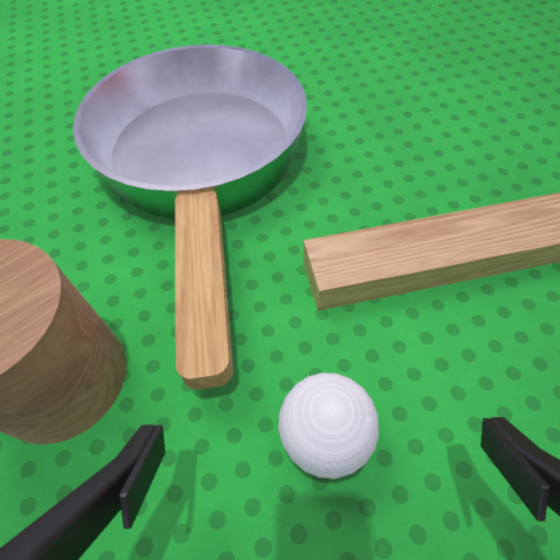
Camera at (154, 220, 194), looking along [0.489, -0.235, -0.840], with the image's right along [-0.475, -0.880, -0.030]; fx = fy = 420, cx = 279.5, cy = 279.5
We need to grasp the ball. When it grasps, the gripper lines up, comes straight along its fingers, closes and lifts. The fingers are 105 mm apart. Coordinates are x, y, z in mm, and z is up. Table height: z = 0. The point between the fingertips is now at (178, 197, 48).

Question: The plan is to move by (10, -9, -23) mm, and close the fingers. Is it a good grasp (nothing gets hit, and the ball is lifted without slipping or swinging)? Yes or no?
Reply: Yes

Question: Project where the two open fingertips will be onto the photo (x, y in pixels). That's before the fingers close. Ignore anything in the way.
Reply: (192, 417) and (457, 411)

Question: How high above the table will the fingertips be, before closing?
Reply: 24 mm
